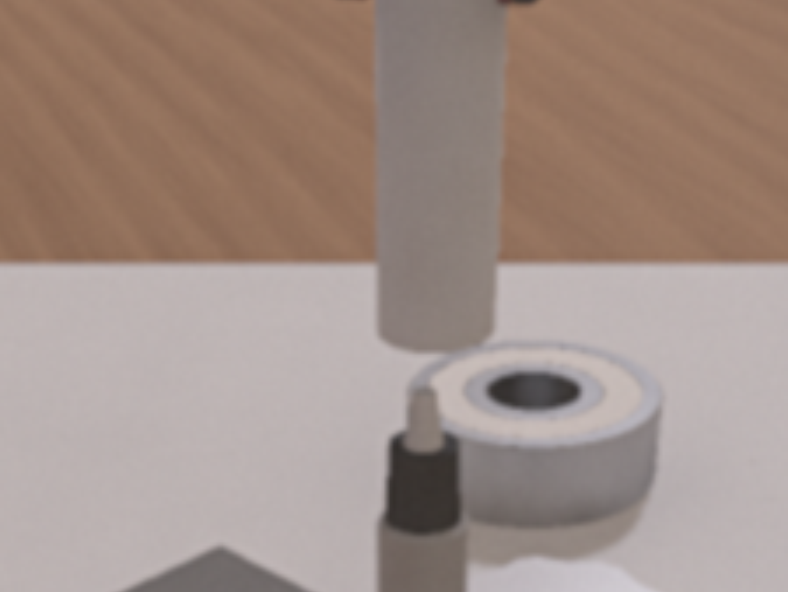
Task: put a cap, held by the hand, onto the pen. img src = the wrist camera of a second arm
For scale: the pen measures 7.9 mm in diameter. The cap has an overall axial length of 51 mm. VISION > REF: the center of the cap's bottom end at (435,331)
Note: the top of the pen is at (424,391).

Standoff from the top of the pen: 4.4 mm
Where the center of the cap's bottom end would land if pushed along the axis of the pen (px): (434,373)
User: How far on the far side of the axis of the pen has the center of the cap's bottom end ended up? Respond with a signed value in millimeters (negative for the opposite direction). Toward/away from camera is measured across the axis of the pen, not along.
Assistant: 4.2
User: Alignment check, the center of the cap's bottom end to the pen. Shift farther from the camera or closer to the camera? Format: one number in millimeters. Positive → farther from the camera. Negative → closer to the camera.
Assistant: -4.2
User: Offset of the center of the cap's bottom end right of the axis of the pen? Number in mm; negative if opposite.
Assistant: 1.0
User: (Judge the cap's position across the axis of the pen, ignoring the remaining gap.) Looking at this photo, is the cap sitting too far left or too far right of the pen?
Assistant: It's sitting too far right.
